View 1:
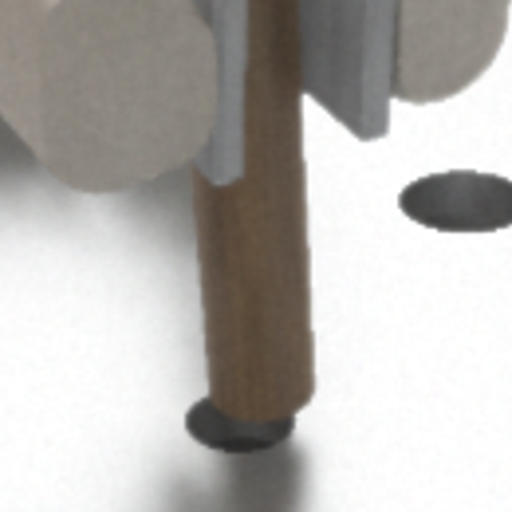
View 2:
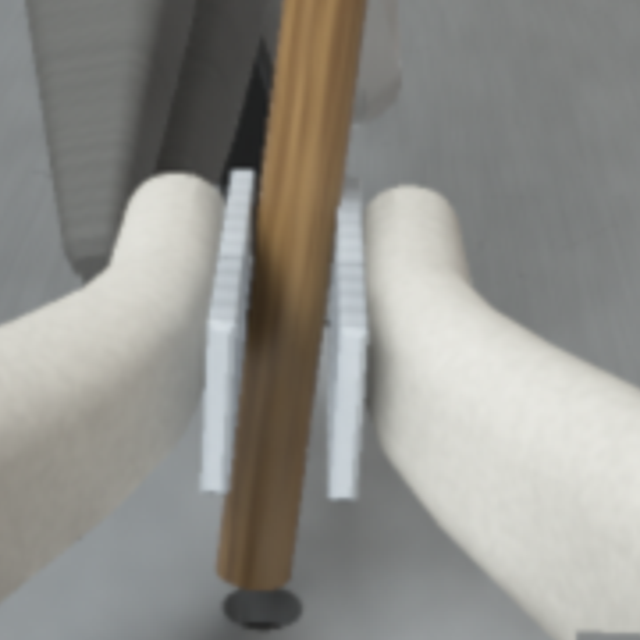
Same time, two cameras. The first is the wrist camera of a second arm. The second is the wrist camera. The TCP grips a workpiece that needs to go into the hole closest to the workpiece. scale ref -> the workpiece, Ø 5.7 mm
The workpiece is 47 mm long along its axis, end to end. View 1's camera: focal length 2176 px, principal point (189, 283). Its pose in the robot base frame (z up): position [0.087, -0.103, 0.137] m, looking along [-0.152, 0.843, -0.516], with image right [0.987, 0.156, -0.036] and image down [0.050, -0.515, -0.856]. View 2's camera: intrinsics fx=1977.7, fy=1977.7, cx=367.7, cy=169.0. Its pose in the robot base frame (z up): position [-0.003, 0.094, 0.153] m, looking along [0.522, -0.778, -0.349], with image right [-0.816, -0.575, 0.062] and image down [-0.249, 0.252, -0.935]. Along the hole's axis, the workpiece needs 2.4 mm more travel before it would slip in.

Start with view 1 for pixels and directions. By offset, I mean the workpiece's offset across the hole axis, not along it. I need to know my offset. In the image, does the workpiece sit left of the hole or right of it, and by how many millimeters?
Right of it, 1.2 mm
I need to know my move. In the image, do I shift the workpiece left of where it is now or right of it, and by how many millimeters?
Left of it, 1.2 mm
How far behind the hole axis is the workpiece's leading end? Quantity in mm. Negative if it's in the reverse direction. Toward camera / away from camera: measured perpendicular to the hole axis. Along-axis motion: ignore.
-0.5
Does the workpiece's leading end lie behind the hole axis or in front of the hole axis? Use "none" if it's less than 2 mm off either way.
none
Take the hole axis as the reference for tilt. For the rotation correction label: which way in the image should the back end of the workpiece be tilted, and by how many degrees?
Right, 2°
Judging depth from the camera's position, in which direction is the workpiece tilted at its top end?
Toward the camera's position
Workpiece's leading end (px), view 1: (262, 387)
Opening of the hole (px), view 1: (240, 420)
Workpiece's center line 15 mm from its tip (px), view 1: (247, 149)
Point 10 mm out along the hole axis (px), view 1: (235, 260)
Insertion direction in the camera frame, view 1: [0.04, 0.86, 0.52]
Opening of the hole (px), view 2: (262, 607)
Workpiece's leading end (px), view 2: (253, 571)
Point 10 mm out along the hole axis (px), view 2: (268, 489)
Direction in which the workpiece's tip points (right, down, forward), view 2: [-0.13, 0.95, 0.29]
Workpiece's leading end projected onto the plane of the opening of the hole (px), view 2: (251, 599)
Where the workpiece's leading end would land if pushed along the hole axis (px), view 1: (263, 425)
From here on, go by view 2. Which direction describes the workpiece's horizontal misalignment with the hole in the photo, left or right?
Left
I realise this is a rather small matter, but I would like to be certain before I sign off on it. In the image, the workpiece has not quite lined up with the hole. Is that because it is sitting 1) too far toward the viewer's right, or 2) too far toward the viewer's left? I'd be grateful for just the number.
2
